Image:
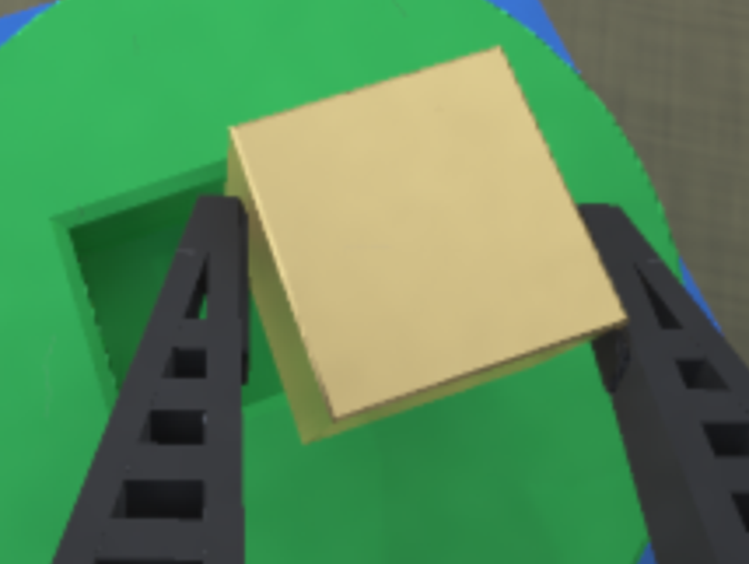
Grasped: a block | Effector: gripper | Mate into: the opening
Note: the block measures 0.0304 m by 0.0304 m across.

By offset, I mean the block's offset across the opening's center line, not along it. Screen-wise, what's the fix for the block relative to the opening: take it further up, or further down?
Take it further up on the screen.

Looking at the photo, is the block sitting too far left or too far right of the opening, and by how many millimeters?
Too far right, 21 mm

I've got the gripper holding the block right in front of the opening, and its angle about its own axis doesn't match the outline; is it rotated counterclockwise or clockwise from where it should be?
It's rotated 2° clockwise from where it should be.

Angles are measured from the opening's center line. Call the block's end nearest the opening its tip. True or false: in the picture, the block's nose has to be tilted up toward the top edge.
False

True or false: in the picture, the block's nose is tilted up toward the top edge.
True

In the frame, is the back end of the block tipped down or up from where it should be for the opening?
down

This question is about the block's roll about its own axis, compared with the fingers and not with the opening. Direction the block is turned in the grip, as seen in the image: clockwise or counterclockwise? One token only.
counterclockwise

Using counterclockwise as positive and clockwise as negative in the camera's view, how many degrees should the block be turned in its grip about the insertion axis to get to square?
-19°

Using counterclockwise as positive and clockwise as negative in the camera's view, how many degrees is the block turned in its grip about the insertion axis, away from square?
+19°
